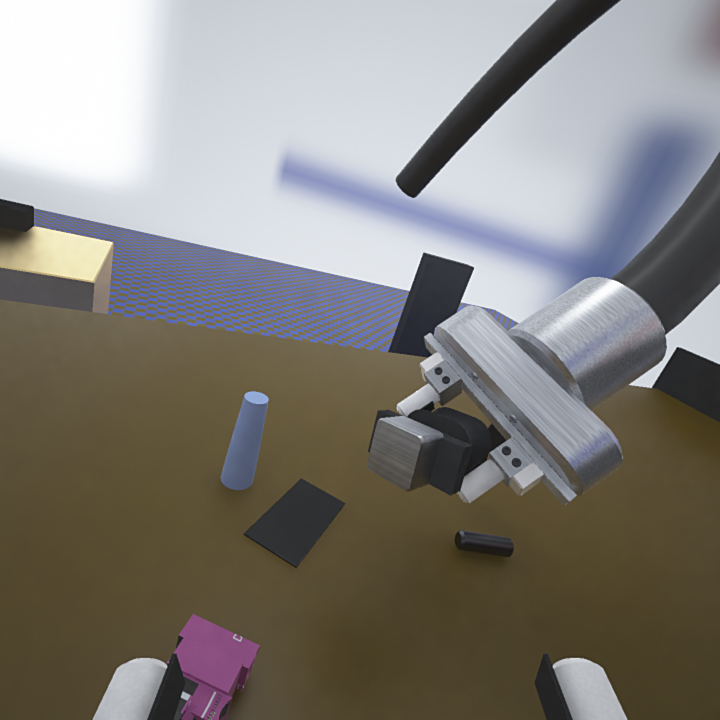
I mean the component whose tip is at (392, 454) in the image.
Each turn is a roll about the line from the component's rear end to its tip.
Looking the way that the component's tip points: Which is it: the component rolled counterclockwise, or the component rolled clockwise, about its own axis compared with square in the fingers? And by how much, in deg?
29° clockwise
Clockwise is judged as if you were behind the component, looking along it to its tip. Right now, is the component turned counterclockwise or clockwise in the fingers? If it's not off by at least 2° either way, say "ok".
clockwise
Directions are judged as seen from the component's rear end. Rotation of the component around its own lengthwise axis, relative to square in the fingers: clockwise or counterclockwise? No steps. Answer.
clockwise
